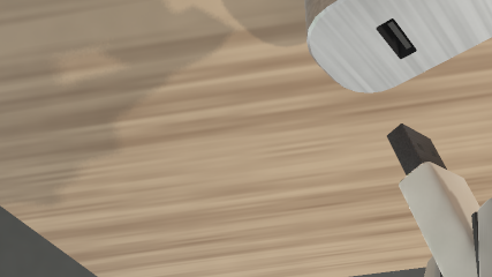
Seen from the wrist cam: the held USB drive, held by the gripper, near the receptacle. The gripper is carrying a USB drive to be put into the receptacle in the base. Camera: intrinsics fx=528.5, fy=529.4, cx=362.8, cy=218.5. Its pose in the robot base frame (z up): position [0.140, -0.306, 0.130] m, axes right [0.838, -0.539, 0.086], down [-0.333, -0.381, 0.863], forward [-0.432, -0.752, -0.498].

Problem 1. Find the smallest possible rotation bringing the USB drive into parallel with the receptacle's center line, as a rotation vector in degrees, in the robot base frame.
[-10, -13, 0]
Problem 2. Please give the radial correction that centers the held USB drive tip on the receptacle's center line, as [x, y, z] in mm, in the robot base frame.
[1.3, 0.6, 0.0]
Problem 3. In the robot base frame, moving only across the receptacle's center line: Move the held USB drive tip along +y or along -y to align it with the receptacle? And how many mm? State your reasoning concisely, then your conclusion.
Move right ≈ 1.0 mm, along [0.92, -0.38, 0.00]
Move farther from the camera ≈ -1.1 mm, along [-0.38, -0.92, 0.00]
y: 1.0 × -0.38 + -1.1 × -0.92 = 0.6 mm
Answer: 0.6 mm +y
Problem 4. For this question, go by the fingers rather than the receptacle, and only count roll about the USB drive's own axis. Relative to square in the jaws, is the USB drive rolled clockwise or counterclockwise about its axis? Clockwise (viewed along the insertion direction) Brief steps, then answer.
Across its tip, its midline runs from (401, 143) to (416, 130)
Square in the fingers, that would run from (405, 143) to (412, 129)
So it's rolled about 32° clockwise
Answer: clockwise
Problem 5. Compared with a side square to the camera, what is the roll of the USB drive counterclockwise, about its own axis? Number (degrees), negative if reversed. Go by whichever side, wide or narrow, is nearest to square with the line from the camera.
+20
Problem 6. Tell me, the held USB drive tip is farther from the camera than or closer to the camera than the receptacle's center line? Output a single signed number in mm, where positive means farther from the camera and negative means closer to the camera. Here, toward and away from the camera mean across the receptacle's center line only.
+1.1
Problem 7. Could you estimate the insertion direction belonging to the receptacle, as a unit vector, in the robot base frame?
[0.00, 0.00, -1.00]
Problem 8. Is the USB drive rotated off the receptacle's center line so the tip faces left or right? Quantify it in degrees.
16° left
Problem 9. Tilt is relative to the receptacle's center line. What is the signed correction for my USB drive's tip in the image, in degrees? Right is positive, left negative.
16°
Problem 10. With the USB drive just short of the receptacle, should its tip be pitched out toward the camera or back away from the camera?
Back away from the camera
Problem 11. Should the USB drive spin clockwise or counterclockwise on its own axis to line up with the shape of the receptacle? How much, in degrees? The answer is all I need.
8° clockwise
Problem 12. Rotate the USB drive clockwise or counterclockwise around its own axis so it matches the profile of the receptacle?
clockwise
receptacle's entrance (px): (396, 39)
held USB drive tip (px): (408, 136)
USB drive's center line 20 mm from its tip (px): (447, 211)
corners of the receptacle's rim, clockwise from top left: (375, 28), (393, 17), (417, 50), (400, 59)
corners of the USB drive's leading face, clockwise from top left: (385, 135), (401, 122), (430, 138), (415, 150)
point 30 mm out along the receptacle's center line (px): (413, 135)
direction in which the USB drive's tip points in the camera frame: [-0.36, -0.82, 0.45]
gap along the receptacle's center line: 29.2 mm
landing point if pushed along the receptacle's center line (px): (393, 43)
